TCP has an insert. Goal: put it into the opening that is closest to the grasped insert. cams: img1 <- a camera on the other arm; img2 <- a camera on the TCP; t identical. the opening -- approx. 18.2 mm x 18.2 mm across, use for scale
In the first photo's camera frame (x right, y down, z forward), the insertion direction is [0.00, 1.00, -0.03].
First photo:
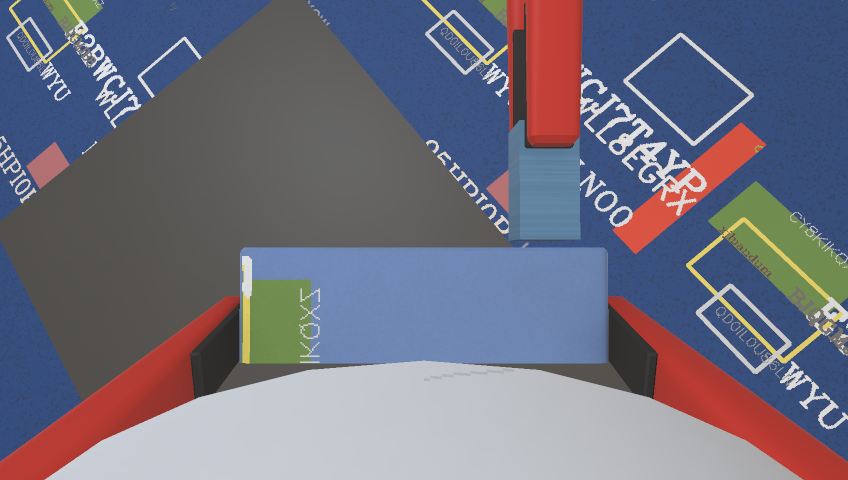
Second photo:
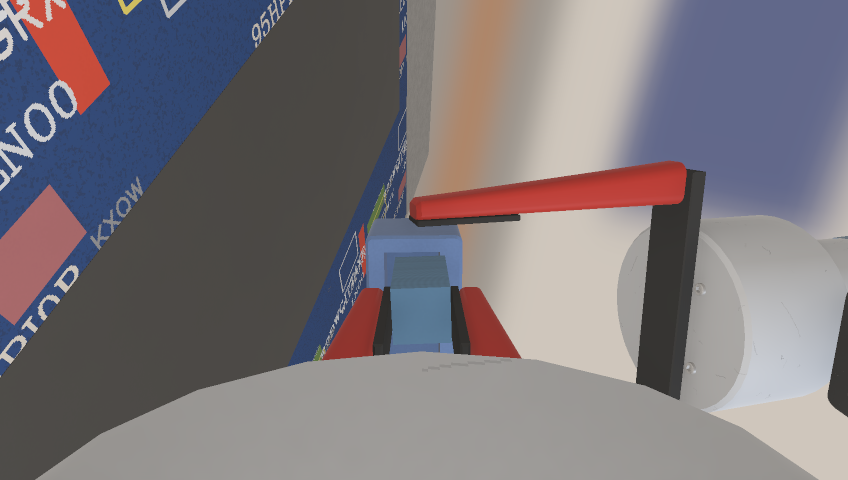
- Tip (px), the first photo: (542, 240)
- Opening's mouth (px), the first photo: (539, 248)
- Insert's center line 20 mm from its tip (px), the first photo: (542, 168)
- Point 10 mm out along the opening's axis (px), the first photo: (539, 212)
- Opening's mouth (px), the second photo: (412, 279)
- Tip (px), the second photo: (421, 280)
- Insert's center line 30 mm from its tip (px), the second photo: (421, 314)
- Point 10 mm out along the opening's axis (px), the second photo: (411, 288)
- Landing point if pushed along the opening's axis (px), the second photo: (421, 277)
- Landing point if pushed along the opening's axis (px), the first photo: (542, 248)
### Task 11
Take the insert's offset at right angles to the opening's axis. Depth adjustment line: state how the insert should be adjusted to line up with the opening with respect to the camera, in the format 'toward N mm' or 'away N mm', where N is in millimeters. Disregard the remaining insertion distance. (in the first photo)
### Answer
away 2.8 mm
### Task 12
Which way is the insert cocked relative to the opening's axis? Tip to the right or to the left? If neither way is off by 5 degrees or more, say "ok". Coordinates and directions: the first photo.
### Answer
ok
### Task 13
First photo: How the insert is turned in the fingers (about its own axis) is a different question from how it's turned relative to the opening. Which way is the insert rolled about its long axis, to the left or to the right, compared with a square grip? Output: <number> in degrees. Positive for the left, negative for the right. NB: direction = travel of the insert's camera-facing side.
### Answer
-2
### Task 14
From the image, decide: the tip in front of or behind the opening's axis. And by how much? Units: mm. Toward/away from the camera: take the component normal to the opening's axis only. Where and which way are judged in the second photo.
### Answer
In front, 0.4 mm
